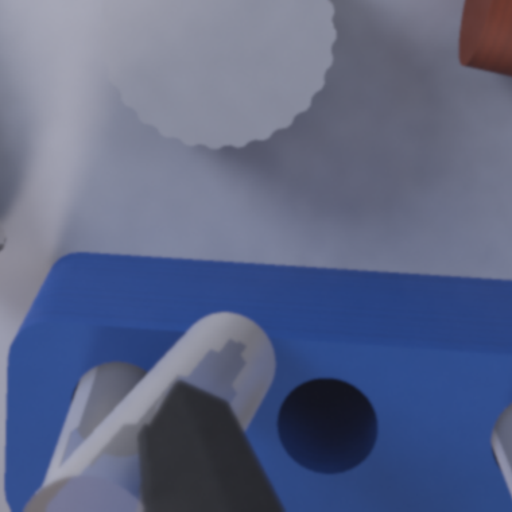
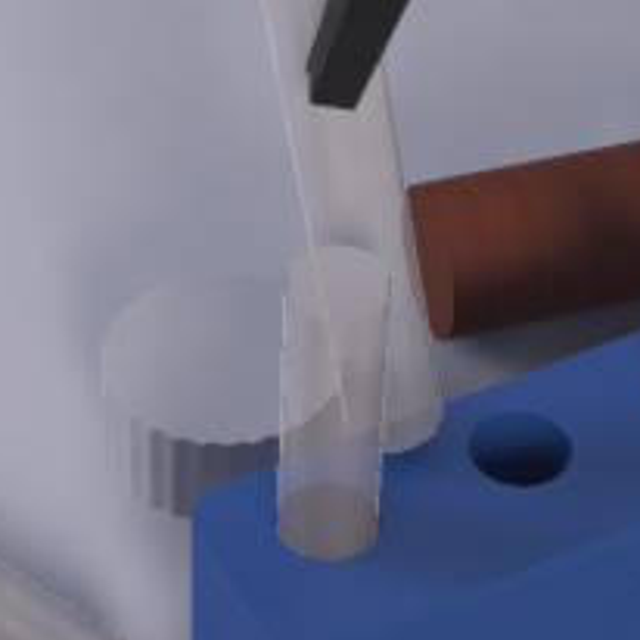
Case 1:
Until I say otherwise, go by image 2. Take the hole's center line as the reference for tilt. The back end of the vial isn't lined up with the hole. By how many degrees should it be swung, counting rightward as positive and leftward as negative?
+10°
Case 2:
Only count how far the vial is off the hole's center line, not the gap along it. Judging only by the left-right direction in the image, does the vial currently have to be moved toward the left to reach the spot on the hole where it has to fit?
No
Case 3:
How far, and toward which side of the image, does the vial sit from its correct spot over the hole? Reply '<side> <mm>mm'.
left 17.2mm
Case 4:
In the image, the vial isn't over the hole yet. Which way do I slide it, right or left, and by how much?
Right, 17.2 mm
